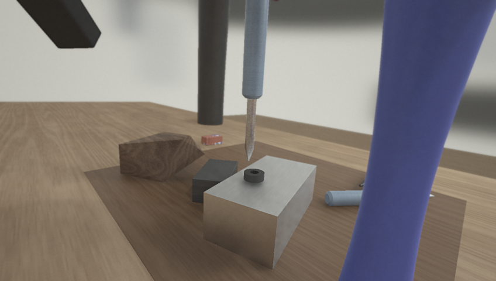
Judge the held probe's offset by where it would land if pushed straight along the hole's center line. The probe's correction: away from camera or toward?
Away from the camera.
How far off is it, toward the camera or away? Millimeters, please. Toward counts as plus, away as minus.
+8 mm
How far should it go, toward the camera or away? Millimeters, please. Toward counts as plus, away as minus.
-8 mm
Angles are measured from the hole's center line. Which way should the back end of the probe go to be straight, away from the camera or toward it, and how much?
Away from the camera, 3 degrees.
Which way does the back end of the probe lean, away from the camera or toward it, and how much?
Toward the camera, 3 degrees.
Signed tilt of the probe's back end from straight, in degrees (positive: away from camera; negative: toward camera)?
-3°
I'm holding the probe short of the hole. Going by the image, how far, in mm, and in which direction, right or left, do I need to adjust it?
4 mm, right
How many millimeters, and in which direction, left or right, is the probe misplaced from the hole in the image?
4 mm, left
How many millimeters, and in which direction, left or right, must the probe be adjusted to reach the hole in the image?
4 mm, right
